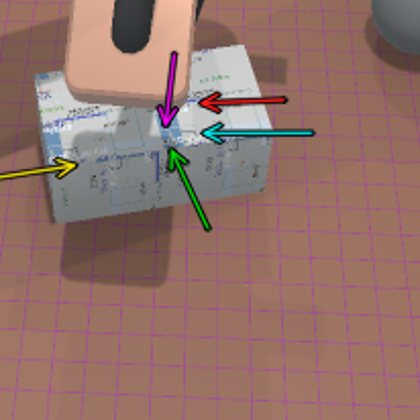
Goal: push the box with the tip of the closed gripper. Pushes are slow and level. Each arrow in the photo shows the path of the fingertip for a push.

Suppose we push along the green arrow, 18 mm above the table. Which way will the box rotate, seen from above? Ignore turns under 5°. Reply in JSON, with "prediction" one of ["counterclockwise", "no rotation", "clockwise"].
{"prediction": "counterclockwise"}

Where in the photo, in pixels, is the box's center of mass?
[150, 133]

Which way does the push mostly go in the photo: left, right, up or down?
up

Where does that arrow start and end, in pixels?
From [207, 228] to [171, 151]
